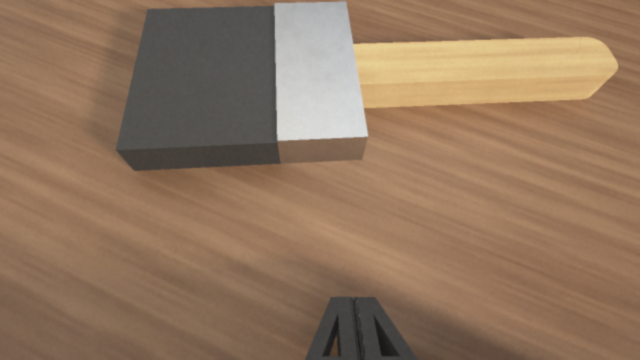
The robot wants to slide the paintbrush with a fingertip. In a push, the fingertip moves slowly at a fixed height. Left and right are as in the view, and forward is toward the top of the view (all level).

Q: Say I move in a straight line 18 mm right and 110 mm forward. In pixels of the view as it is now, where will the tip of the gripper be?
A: [387, 5]

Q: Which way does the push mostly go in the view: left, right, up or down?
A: up

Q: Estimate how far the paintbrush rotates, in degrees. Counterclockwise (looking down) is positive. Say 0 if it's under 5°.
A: 44
